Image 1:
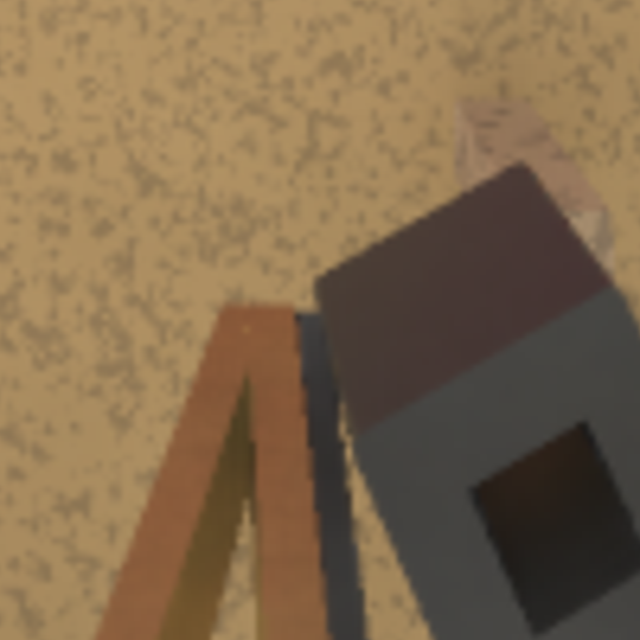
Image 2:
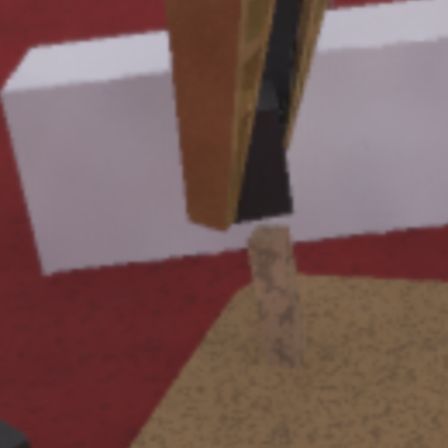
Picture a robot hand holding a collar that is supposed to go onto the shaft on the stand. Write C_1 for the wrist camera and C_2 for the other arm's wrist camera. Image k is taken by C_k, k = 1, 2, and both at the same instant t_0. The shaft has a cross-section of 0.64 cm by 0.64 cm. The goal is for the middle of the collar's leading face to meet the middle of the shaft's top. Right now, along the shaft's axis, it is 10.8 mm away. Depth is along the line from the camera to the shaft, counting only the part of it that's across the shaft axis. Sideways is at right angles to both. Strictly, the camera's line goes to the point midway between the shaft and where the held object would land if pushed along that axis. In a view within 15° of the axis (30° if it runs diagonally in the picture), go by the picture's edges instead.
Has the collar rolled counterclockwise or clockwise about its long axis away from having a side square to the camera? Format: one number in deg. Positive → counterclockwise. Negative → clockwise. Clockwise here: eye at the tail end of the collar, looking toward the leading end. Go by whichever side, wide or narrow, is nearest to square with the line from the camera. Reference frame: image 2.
1
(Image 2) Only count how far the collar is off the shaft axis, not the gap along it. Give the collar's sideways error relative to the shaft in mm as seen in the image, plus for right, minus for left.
-2.9 mm
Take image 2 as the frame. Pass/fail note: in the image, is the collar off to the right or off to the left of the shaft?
Off to the left
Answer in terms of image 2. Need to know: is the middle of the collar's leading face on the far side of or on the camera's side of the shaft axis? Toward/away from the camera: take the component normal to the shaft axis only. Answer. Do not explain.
Camera's side
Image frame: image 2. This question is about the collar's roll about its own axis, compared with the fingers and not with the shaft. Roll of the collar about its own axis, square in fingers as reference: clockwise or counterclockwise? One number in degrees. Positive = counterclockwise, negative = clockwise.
26
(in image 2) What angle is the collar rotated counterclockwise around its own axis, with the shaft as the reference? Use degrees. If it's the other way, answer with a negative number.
26
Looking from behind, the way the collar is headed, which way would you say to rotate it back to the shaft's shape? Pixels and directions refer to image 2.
Clockwise.
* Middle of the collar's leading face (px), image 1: [476, 345]
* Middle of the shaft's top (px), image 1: [568, 265]
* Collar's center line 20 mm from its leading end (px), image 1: [559, 525]
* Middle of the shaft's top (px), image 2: [268, 233]
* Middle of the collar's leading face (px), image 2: [247, 203]
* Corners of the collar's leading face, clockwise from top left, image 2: [202, 193], [284, 179], [294, 214], [206, 230]
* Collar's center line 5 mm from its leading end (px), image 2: [243, 178]
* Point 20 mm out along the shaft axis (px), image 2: [252, 137]
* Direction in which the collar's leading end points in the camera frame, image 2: [0.11, 0.94, 0.32]
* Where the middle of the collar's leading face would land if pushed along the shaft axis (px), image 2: [255, 256]
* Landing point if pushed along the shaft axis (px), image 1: [448, 276]
